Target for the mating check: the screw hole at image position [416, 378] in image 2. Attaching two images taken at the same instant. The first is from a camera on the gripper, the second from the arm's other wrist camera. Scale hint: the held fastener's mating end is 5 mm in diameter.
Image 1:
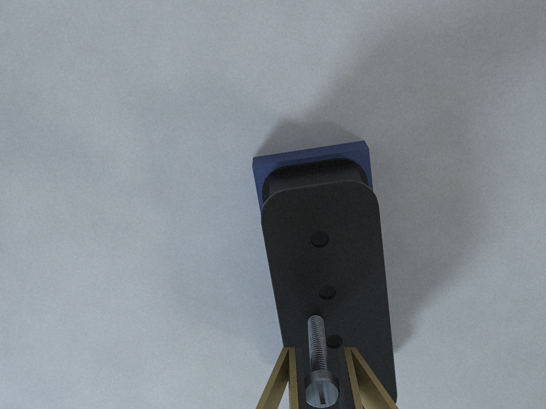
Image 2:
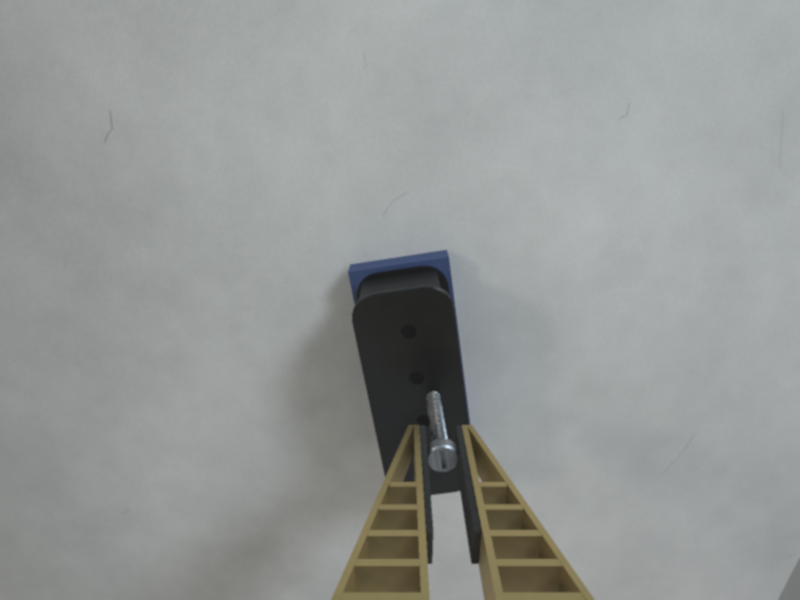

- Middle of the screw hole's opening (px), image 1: [334, 341]
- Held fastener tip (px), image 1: [315, 321]
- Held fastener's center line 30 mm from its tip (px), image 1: [320, 386]
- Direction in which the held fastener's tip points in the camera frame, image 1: [0.02, -0.37, 0.93]
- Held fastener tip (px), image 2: [433, 397]
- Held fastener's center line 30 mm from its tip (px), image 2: [441, 452]
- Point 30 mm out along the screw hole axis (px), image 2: [419, 431]
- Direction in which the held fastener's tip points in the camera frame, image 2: [-0.02, -0.37, 0.93]
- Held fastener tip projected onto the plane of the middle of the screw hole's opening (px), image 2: [433, 396]
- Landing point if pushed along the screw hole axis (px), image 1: [315, 321]
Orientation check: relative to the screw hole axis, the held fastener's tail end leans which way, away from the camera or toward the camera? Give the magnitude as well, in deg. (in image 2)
0°
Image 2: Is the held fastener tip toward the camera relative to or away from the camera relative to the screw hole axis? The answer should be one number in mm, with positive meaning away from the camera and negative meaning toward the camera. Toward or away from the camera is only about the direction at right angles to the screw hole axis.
+8.0
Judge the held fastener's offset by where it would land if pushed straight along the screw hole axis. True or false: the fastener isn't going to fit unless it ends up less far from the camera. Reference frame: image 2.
True
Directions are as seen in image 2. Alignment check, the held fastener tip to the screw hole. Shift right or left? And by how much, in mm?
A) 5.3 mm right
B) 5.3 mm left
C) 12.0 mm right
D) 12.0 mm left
B
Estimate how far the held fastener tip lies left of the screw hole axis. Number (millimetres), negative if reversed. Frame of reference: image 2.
-5.3
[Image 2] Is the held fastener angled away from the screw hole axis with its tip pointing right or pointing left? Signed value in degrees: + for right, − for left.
-1
